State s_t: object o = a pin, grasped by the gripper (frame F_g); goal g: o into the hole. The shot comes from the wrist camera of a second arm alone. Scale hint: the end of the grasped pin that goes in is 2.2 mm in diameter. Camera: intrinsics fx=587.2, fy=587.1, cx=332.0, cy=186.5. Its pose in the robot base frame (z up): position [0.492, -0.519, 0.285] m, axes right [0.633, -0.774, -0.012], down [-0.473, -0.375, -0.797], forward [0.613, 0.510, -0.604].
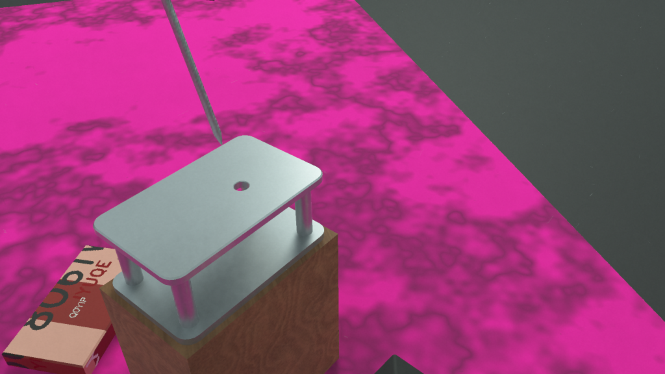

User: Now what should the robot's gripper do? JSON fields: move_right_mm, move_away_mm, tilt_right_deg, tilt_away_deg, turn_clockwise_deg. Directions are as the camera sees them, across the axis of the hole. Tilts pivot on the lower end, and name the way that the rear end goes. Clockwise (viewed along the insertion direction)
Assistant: {"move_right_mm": 3.7, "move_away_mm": -4.7, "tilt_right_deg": 12, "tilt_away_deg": -8, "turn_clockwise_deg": 0}
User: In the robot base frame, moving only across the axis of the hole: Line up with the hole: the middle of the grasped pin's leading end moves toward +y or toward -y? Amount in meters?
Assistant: -y, 0.0060 m
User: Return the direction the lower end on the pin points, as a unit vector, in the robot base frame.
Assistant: [0.07, -0.23, -0.97]
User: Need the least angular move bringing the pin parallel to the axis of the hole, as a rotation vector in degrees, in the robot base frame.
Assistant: [13, 4, 0]
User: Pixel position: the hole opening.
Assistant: (241, 185)
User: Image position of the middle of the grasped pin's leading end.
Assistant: (221, 144)
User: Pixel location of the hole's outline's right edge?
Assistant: (249, 184)
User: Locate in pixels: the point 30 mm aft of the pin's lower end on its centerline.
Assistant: (181, 40)
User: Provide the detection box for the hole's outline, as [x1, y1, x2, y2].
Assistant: [233, 181, 249, 190]
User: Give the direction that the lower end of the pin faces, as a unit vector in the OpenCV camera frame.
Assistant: [0.24, 0.83, 0.51]
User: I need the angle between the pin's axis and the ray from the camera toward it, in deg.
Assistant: 66.5 deg
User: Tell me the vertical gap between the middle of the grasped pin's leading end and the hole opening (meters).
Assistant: 0.0113 m
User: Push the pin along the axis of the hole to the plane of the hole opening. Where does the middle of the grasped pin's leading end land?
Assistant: (226, 177)
